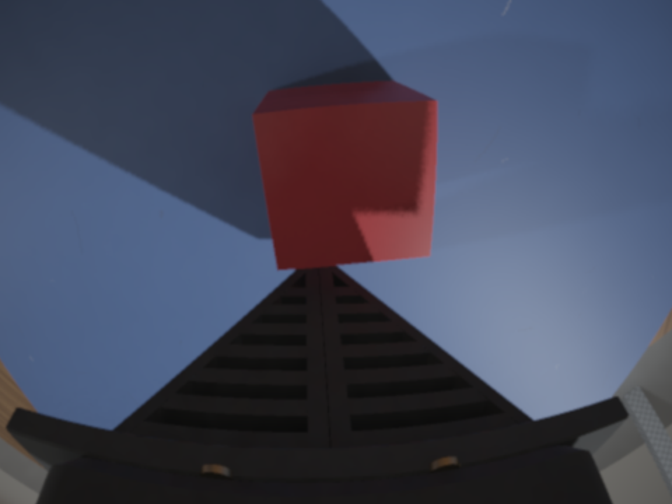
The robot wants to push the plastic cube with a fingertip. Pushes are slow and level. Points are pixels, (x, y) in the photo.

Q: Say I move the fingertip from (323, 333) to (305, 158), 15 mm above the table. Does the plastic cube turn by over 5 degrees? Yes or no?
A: Yes
